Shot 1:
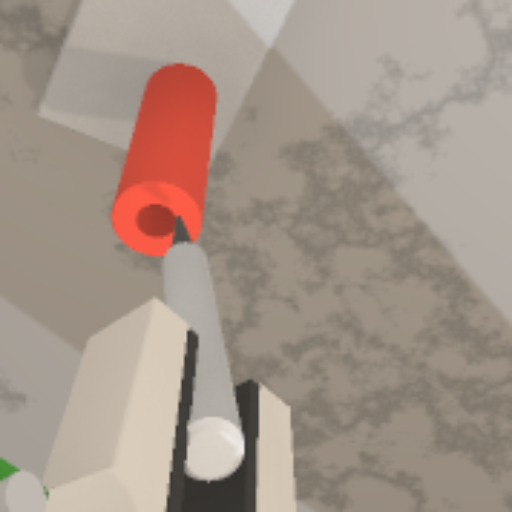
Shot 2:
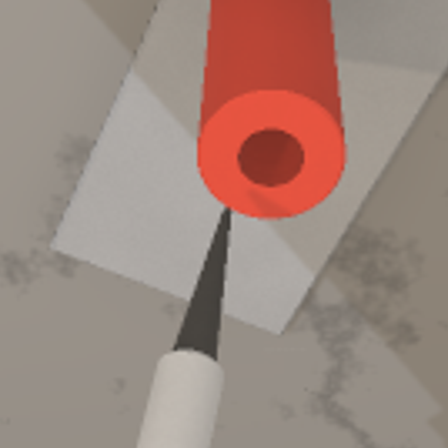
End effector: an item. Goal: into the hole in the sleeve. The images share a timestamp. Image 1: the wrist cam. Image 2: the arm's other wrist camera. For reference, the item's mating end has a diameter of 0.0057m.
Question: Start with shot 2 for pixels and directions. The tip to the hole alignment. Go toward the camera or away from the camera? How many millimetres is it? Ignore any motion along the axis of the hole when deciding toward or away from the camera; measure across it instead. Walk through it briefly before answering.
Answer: Shot 2: tip at x=227, y=210, hole at x=271, y=158
Shot 1: tip at x=178, y=218, hole at x=156, y=221
Let g be the gap along the axis, d the offset away from shot 2's camera, and s the offset to the right in shot 2
s ≈ -5.6 mm
In shot 2 it looks 6.8 mm out along the axis: 0.5 g + 0.87 d + 0.03 s = 6.8
In shot 1 it looks -1.4 mm out along the axis: 0.61 g - 0.78 d + 0.16 s = -1.4
Solving: g = 5.4 mm, d = 4.9 mm
Answer: Toward, 4.9 mm
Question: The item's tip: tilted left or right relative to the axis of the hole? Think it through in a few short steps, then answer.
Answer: Tip at x=227, y=210
30 mm back along its center line: x=183, y=405
If it were straight, that would be at x=220, y=355
The difference has a component of 38.5 px left
At about 8.77 px/mm, that's 38.5 / 8.77 = 4.4 mm
Its tail end leans asin(4.4 / 30) = 8° that way, so its tip points right
Answer: Right
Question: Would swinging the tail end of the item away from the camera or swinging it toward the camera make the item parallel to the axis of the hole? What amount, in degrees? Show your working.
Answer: Tip at x=227, y=210
30 mm back along its center line: x=183, y=405
If it were straight, that would be at x=220, y=355
The difference has a component of 61.0 px away from the camera
At about 6.7 px/mm, that's 61.0 / 6.7 = 9.1 mm
Its tail end leans asin(9.1 / 30) = 18° that way, so its tip points toward the camera
Answer: Toward, 18°
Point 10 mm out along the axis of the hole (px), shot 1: x=150, y=250
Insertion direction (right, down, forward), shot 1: [0.05, -0.43, 0.90]
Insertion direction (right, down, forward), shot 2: [0.06, -0.58, 0.81]
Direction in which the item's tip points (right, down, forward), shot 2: [0.20, -0.79, 0.58]
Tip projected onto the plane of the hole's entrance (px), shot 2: x=228, y=189
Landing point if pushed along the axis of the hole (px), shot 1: x=181, y=202
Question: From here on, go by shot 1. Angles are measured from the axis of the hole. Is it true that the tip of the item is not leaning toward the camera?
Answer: Yes
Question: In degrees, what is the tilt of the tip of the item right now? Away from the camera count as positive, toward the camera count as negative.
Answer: +19°
